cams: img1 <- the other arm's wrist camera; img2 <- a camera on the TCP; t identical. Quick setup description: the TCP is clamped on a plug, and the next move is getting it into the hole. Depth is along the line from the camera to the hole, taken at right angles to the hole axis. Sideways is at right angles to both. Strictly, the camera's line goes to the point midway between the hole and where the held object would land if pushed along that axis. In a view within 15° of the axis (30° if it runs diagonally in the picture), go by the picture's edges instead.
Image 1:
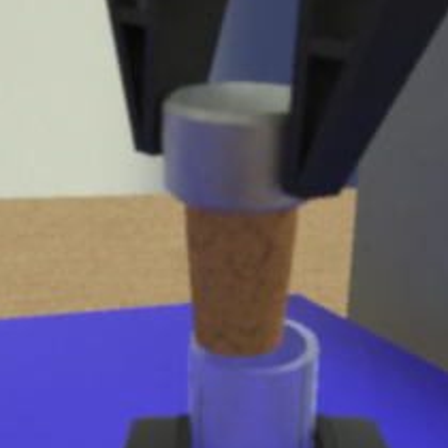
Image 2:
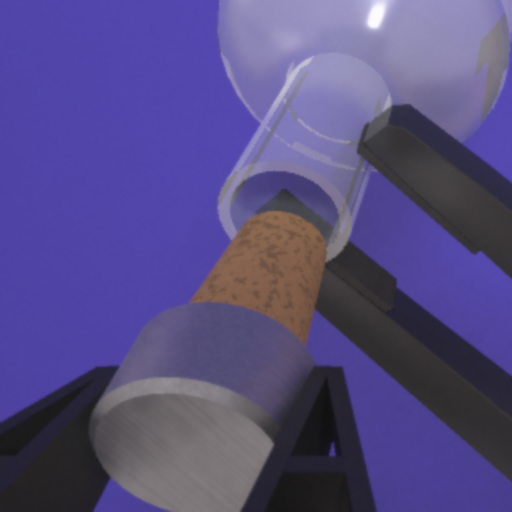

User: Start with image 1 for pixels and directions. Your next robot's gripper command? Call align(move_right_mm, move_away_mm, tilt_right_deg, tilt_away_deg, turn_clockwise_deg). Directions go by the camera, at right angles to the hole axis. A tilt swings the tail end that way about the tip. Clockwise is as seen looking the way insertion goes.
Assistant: align(2.2, 2.7, 0, 0, 0)

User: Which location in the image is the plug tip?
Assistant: [237, 336]

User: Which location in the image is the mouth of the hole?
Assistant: [253, 341]

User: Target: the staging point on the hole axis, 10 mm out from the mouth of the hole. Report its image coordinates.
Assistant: [255, 275]

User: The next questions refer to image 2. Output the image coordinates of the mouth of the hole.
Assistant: [284, 216]

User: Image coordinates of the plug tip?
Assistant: [282, 247]

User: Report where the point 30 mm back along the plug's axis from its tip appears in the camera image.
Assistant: [200, 431]

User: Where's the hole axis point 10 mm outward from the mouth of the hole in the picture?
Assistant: [262, 264]

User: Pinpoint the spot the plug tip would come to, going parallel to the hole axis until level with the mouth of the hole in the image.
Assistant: [286, 237]

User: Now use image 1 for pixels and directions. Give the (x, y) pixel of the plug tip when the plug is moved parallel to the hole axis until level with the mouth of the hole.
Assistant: [237, 350]

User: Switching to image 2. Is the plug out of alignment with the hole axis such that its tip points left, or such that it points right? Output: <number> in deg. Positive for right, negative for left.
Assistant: 0

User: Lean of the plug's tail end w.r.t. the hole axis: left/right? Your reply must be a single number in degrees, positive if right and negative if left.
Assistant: 0
